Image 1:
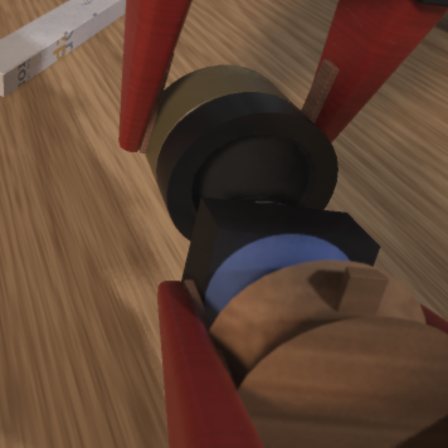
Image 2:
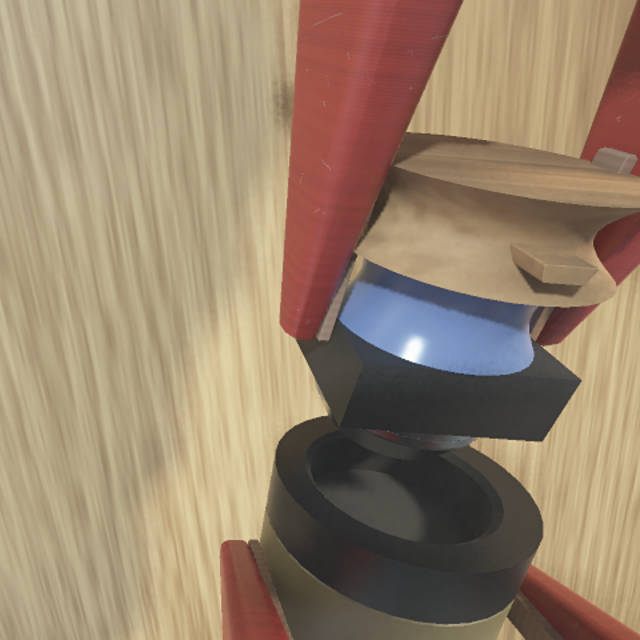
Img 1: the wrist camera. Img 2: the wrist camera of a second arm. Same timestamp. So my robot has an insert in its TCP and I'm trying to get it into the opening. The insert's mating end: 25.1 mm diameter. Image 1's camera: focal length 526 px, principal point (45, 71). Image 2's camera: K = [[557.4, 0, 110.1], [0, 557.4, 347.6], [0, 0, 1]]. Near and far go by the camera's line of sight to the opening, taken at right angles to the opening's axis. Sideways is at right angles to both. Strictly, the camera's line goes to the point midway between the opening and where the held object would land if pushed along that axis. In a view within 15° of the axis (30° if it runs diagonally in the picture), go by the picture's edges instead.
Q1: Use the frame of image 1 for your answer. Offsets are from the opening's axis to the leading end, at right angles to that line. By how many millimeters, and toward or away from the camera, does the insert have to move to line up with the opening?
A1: 7 mm toward the camera.
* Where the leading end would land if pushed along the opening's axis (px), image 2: (378, 441)
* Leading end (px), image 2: (384, 420)
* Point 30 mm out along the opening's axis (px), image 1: (328, 302)

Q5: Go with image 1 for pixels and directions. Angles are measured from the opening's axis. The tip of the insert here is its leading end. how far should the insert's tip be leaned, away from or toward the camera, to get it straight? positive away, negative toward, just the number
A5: -7°
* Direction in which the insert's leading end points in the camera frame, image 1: [0.00, -0.30, 0.95]
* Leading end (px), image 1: (243, 237)
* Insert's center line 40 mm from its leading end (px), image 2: (490, 176)
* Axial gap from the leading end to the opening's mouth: 4 mm
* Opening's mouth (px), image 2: (398, 478)
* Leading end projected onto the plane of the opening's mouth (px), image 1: (235, 223)
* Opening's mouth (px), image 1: (252, 188)
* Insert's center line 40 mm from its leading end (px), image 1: (346, 408)

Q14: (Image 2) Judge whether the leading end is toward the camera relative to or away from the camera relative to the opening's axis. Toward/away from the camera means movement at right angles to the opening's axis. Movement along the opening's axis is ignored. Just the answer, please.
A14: Away

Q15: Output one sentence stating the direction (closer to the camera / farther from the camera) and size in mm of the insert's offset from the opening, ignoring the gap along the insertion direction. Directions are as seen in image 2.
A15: The insert is 9 mm farther from the camera.
